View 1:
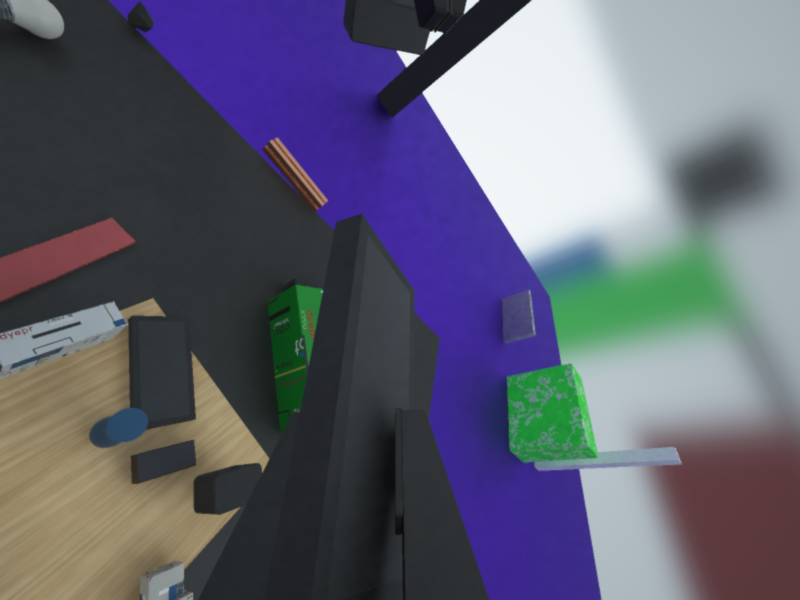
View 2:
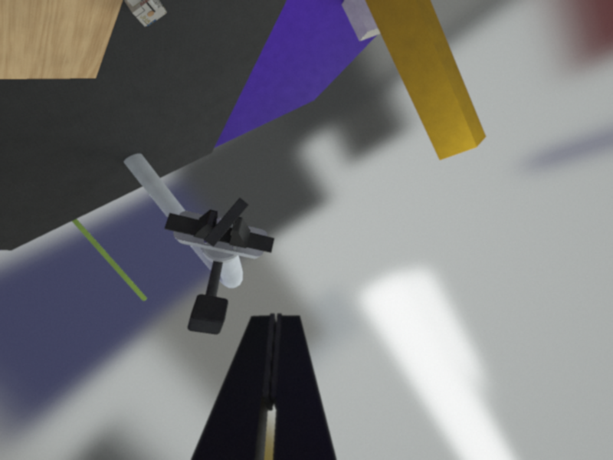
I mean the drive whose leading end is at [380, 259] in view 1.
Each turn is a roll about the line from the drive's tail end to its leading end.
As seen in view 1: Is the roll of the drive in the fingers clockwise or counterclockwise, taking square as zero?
counterclockwise
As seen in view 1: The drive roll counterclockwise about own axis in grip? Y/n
yes
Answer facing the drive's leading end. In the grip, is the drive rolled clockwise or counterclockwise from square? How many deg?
clockwise, 25°
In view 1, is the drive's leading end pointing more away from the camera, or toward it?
away
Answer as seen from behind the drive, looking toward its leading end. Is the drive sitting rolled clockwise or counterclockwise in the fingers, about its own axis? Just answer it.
counterclockwise
